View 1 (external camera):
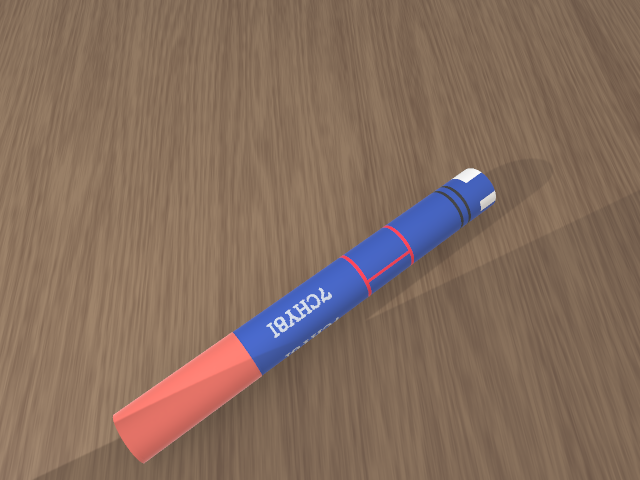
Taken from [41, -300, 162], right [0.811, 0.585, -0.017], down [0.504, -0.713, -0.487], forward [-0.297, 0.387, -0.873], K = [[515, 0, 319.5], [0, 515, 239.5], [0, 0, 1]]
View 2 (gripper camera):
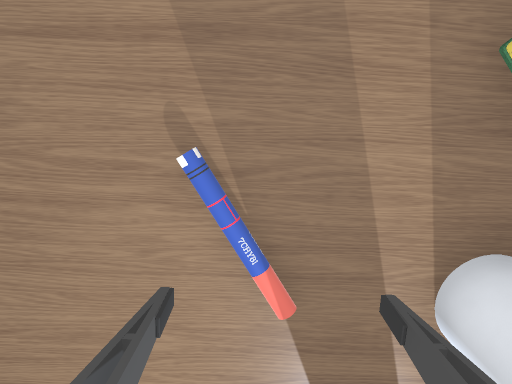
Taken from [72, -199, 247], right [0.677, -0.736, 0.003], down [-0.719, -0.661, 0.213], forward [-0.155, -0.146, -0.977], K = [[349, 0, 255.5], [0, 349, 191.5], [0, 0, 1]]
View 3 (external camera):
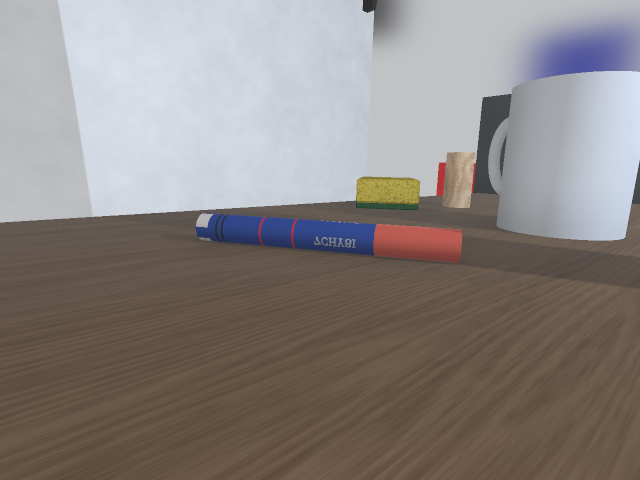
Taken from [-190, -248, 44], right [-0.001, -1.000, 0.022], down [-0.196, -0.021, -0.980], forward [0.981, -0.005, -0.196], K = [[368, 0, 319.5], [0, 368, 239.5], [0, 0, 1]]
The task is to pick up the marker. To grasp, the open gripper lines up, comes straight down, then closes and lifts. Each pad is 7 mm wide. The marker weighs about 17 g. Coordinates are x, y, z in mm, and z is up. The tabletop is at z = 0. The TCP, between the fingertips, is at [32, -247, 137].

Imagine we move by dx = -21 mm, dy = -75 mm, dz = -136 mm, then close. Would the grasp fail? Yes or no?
Yes

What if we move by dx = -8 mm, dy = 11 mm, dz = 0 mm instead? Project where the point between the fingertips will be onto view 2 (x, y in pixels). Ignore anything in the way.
[239, 295]

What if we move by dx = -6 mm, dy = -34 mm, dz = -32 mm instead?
[317, 318]

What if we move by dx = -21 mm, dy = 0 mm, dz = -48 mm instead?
[242, 277]

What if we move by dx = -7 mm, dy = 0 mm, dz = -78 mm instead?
[260, 236]

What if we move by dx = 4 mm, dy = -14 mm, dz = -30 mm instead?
[302, 279]

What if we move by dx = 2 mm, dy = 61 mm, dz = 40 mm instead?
[83, 210]

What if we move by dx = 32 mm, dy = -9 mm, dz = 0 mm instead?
[362, 251]

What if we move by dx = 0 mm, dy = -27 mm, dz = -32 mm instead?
[316, 299]
